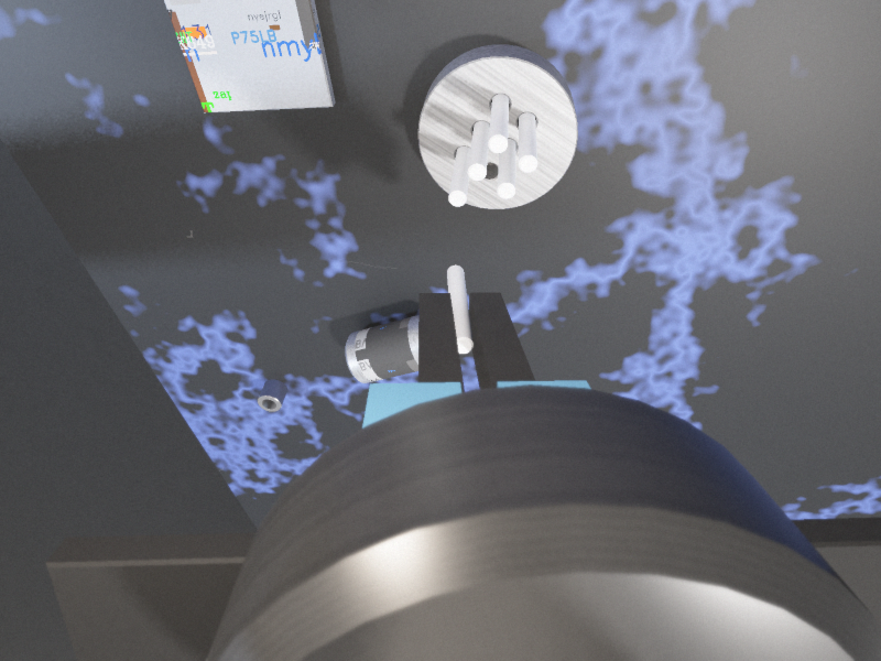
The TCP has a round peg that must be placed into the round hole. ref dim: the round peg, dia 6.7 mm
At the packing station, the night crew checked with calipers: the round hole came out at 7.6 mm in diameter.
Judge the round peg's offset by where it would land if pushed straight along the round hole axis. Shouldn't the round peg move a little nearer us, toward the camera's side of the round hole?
Yes
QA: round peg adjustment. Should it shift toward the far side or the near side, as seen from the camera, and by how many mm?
Near side, 21.7 mm
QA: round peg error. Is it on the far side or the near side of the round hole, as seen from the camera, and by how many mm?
Far side, 21.7 mm
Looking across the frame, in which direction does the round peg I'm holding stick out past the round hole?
To the left.
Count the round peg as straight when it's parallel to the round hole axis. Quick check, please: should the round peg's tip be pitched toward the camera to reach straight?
Yes
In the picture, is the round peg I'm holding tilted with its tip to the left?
Yes
